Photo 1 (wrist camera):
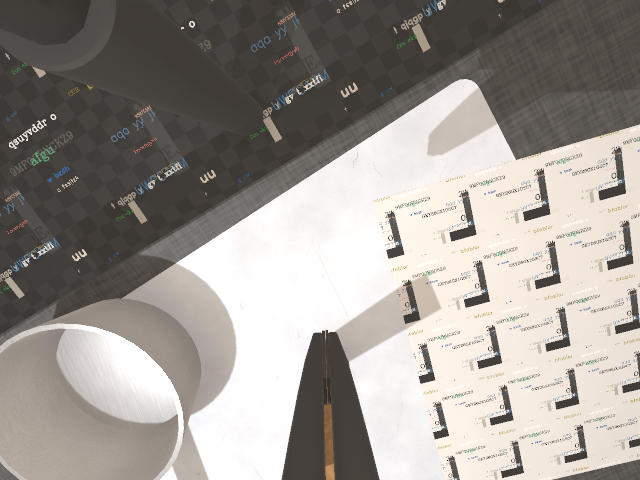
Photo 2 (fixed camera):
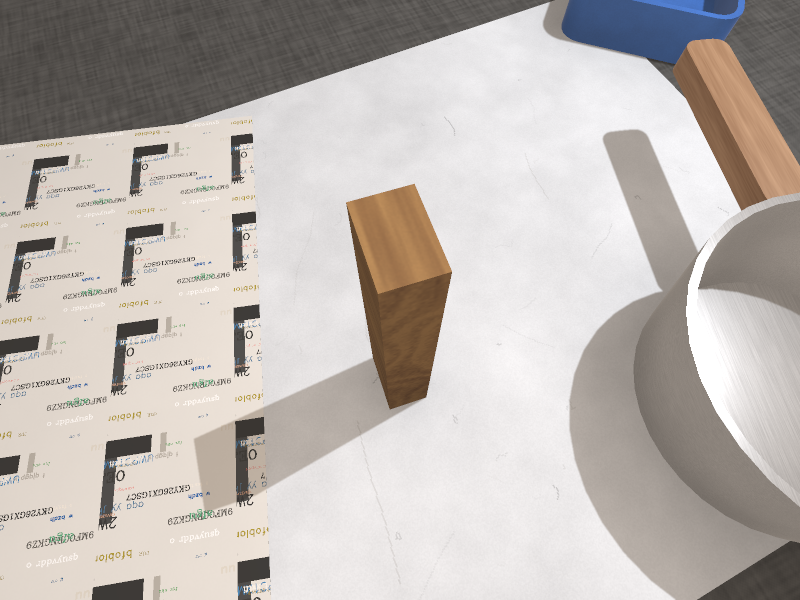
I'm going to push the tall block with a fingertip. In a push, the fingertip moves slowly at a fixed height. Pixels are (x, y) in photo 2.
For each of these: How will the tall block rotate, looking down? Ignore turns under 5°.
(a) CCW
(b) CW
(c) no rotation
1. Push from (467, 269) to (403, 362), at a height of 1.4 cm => a
